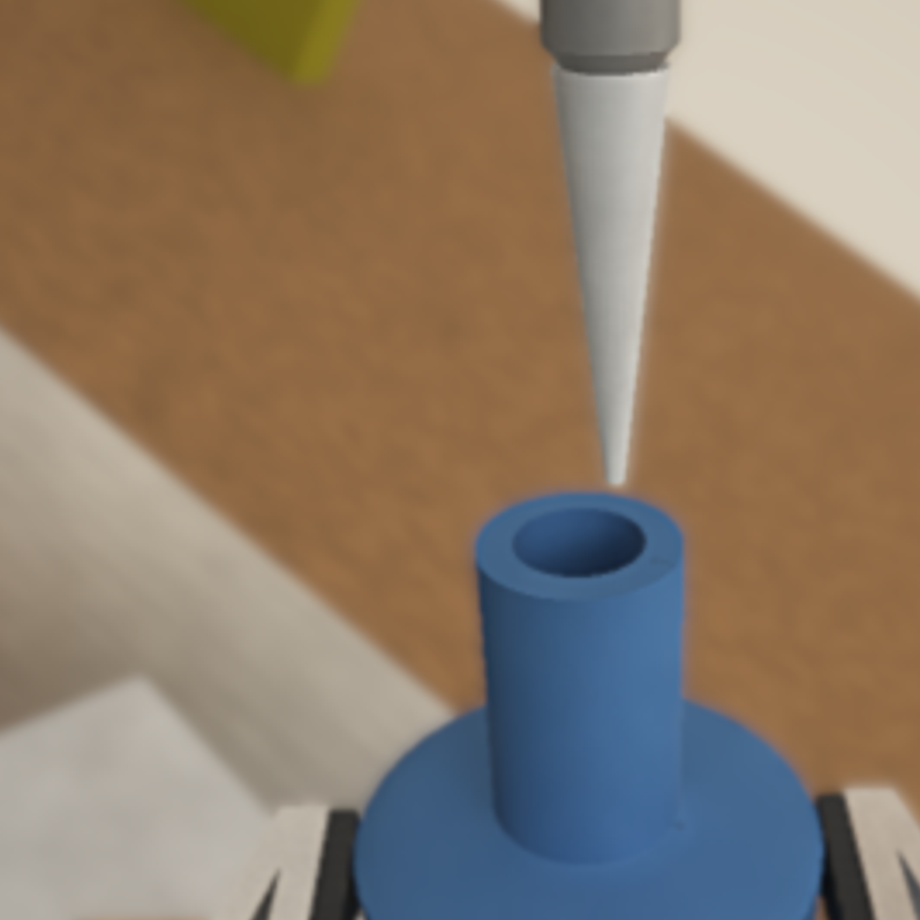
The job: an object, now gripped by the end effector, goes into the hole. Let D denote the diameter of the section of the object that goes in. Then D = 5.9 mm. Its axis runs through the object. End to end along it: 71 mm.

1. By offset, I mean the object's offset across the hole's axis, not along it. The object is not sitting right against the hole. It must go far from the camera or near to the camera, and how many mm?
Far from the camera, by 13.1 mm.
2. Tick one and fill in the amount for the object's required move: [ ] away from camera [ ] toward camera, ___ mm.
Away from camera, 13.1 mm
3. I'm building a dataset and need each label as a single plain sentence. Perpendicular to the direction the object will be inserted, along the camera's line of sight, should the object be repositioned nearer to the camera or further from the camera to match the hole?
It should be repositioned further from the camera.
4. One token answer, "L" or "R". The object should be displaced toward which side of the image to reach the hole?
L
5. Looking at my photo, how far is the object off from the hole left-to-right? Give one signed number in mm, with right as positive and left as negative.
+2.3 mm
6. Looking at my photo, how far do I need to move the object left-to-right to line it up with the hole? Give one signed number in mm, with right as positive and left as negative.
-2.3 mm
